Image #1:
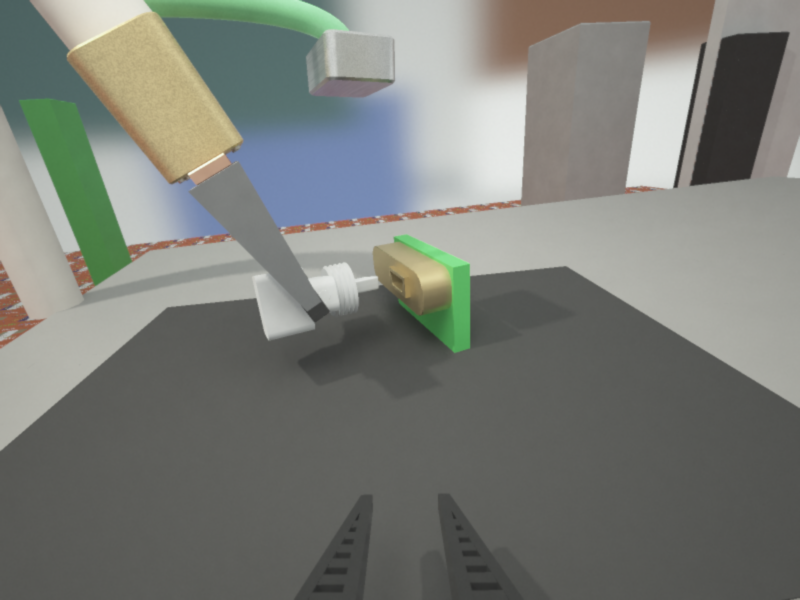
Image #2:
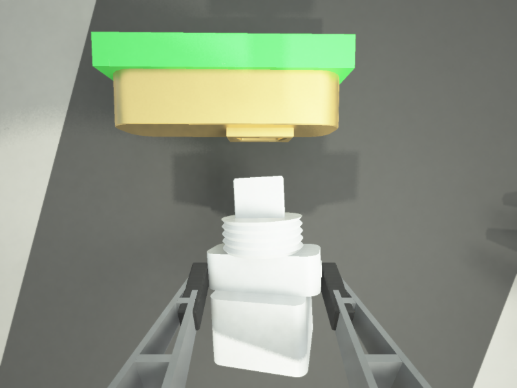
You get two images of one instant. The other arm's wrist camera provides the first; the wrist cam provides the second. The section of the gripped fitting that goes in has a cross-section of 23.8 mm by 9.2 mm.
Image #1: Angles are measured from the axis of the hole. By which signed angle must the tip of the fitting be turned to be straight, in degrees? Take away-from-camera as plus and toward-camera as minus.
-3°
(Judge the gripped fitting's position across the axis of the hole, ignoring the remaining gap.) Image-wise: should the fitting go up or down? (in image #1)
Down
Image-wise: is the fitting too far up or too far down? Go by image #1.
Too far up
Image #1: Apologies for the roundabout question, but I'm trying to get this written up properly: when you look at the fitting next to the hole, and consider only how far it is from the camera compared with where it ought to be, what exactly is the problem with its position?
It's too close to the camera
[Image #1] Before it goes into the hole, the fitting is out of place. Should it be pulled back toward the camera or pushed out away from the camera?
Pushed out
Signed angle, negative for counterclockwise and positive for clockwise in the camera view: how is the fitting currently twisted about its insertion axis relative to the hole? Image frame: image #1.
-17°
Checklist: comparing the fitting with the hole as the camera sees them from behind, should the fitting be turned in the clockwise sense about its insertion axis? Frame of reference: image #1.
Yes
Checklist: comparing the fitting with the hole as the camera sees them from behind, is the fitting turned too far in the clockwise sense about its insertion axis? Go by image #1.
No
